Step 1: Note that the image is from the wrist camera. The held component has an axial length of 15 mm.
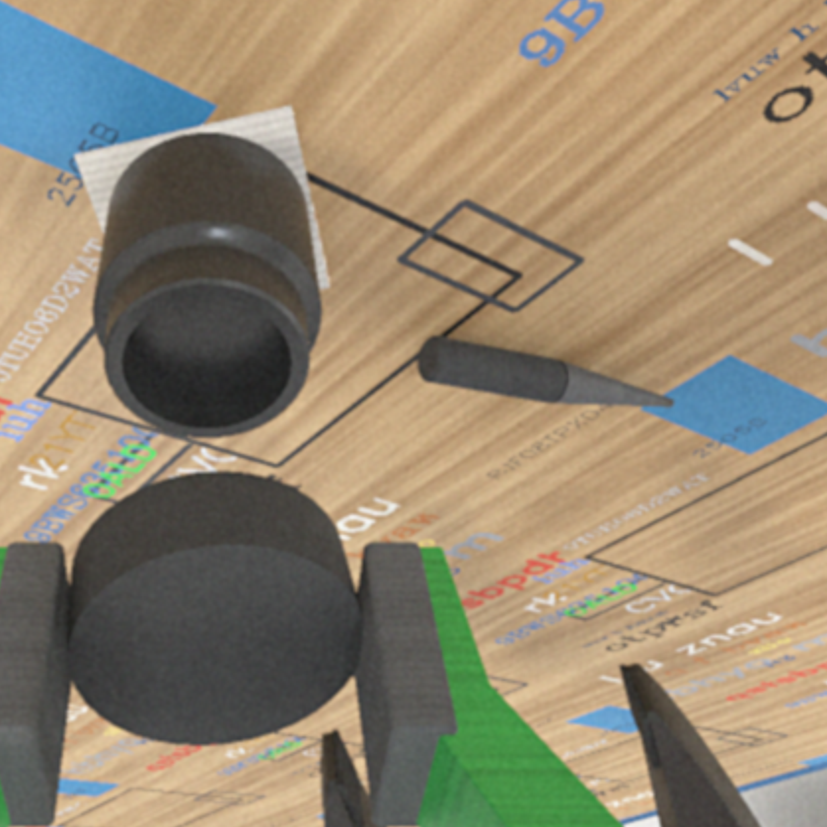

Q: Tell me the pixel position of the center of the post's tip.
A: [206, 366]
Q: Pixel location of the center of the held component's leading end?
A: [208, 574]
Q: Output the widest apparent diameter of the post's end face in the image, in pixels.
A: 199 px
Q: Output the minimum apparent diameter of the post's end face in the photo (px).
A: 153 px
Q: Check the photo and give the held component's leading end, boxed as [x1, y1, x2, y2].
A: [70, 469, 343, 665]
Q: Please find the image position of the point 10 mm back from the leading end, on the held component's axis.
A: [215, 627]
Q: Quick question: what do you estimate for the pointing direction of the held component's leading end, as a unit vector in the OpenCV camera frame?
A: [-0.09, -0.55, 0.83]
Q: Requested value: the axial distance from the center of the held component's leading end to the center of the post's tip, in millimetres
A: 38.2 mm
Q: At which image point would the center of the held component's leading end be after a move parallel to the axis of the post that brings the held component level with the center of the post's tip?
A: [209, 403]
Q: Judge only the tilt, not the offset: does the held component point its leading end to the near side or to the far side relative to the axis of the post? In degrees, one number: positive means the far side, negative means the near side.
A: 5
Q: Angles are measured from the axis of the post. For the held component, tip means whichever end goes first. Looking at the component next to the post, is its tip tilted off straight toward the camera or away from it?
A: Its tip is tilted off away from the camera.
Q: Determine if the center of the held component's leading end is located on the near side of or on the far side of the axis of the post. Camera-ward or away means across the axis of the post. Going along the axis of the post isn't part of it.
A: far side
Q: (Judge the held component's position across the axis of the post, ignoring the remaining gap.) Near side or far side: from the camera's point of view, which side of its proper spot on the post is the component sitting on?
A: Far side
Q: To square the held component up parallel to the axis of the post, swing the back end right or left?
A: left
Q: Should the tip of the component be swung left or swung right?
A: It should be swung right.
